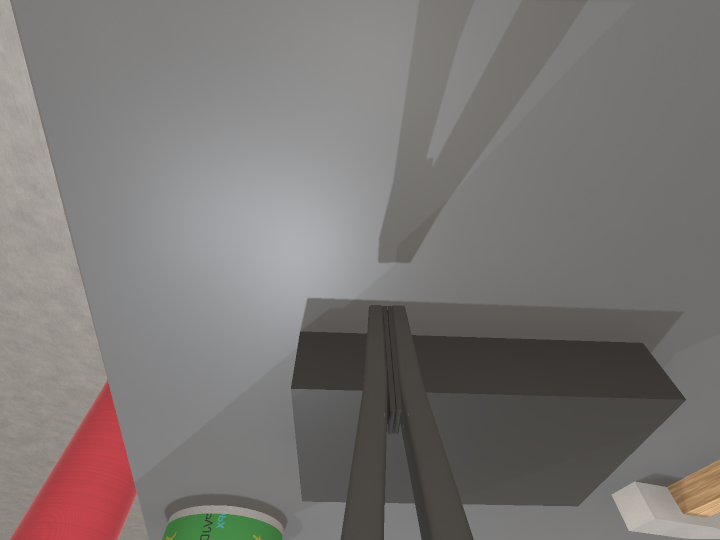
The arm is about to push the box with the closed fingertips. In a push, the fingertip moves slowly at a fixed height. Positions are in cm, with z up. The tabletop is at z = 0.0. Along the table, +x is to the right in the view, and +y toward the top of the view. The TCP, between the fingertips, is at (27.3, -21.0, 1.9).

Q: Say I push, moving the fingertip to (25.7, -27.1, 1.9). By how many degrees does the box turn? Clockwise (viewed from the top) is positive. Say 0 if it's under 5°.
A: -21

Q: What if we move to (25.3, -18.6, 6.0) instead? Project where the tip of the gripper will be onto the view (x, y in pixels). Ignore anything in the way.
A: (301, 378)

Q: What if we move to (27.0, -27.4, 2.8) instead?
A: (374, 443)

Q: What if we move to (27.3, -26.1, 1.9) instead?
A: (379, 406)

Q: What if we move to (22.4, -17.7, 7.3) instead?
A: (104, 415)
